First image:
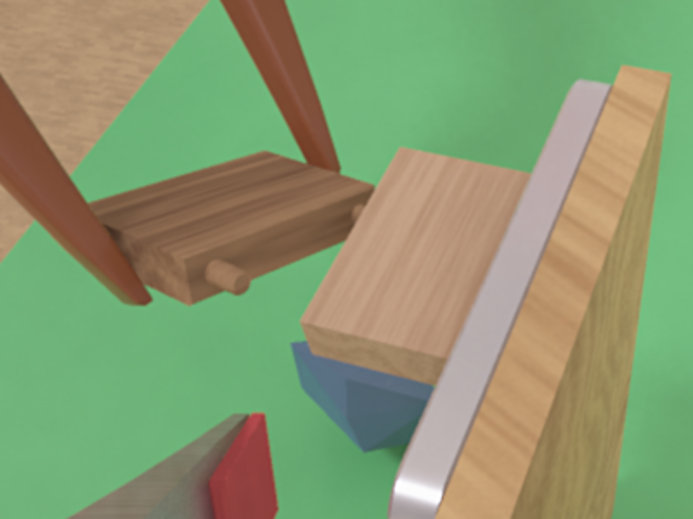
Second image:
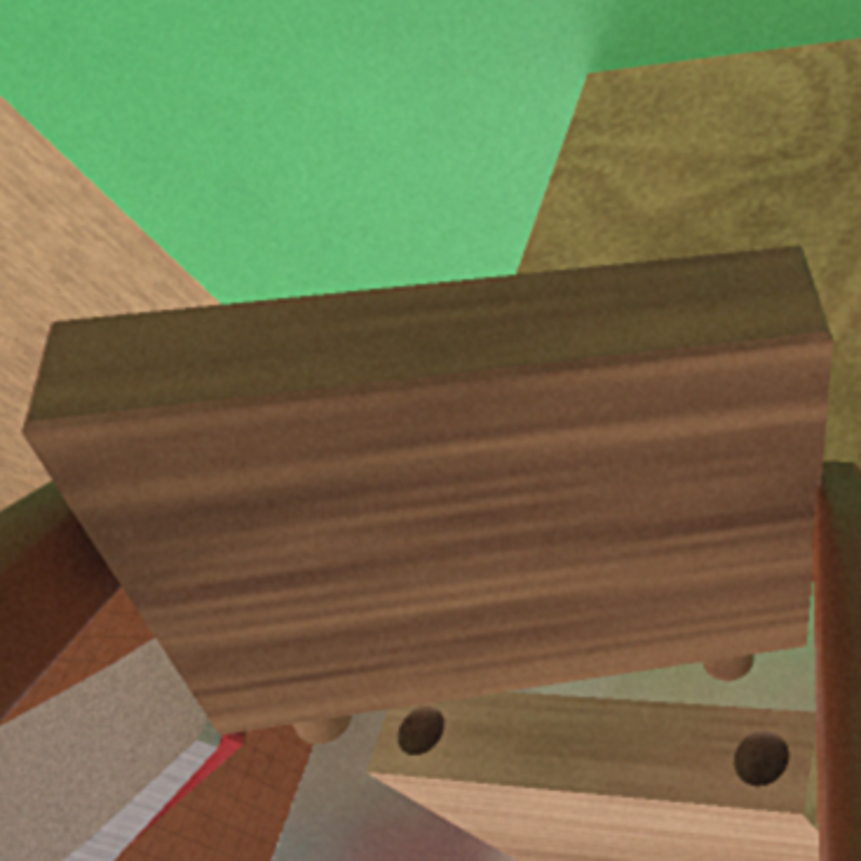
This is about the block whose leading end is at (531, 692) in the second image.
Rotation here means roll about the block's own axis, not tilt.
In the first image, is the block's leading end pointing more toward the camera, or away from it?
Toward

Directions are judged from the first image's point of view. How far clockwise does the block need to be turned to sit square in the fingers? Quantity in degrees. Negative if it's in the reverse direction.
-13

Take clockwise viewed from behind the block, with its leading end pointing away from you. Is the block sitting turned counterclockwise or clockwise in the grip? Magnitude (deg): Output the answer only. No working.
Counterclockwise, 13 degrees

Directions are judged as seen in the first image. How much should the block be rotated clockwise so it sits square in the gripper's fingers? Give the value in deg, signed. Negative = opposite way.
-13

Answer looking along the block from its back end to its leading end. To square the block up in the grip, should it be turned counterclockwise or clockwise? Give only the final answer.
Clockwise
